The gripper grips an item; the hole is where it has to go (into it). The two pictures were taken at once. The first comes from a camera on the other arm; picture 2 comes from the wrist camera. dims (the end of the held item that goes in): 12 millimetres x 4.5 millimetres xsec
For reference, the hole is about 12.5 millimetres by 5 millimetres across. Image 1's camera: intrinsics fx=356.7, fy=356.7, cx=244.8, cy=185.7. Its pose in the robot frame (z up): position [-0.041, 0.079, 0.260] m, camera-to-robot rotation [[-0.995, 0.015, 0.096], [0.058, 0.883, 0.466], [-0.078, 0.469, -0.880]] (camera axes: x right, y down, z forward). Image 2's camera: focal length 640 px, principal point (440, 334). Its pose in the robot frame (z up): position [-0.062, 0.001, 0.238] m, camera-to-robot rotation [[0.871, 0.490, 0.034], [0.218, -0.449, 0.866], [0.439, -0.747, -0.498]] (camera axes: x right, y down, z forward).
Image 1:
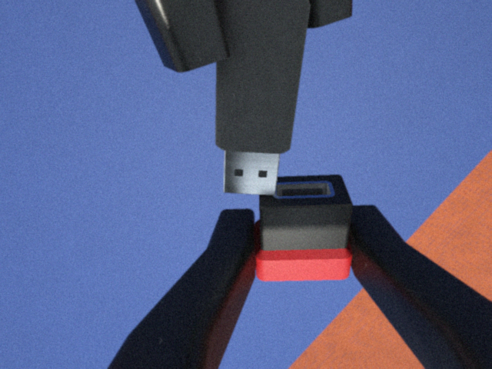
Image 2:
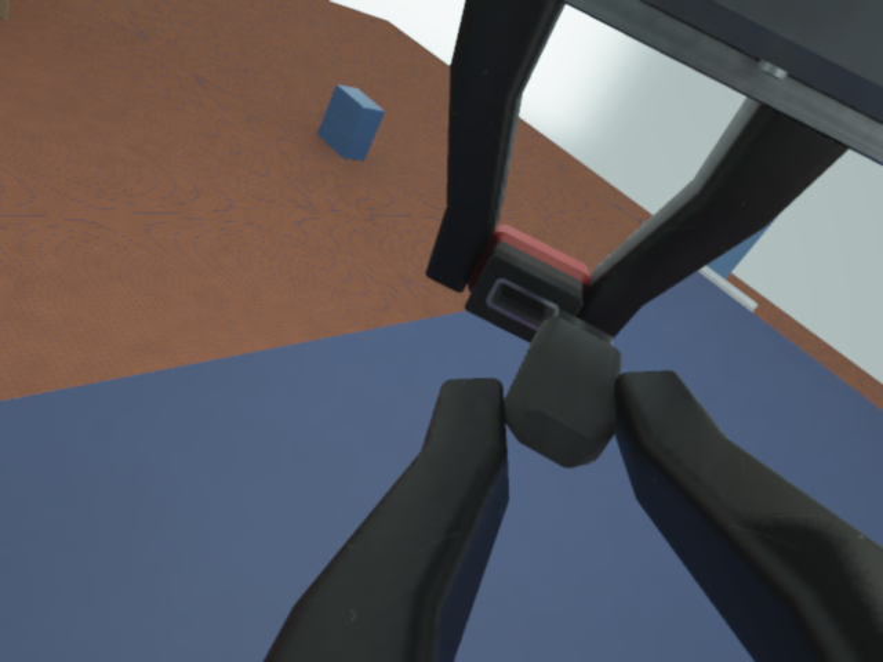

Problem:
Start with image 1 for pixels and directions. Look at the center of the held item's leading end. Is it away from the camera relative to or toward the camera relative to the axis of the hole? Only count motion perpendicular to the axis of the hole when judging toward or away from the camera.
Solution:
toward

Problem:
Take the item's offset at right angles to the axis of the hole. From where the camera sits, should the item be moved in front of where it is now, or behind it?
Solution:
behind

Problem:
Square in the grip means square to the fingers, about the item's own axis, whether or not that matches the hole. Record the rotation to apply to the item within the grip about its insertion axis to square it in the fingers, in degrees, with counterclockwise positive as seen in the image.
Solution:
+29°

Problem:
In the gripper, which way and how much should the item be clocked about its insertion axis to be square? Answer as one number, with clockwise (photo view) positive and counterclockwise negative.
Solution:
-29°

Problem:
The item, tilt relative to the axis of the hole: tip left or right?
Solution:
left

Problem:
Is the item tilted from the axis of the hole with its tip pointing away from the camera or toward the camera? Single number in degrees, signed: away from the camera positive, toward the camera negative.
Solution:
-1

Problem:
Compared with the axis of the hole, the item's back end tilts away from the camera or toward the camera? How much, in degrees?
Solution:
1 degree away
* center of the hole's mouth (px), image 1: (302, 189)
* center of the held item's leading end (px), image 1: (249, 189)
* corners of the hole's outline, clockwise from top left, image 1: (275, 184), (327, 183), (331, 194), (277, 196)
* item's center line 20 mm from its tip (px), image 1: (255, 107)
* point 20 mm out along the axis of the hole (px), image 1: (306, 109)
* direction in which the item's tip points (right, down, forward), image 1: [-0.06, 0.84, 0.54]
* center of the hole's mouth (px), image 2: (522, 305)
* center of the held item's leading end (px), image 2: (581, 331)
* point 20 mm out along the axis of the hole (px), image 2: (514, 343)
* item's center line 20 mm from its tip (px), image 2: (570, 369)
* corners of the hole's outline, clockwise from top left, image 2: (500, 281), (555, 309), (544, 329), (489, 302)
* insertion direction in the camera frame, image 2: [0.19, -0.37, 0.91]
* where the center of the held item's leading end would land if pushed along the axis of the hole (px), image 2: (581, 329)
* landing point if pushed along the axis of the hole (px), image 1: (249, 194)

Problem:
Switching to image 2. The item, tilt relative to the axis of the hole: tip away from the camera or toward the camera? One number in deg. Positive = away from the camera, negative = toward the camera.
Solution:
2
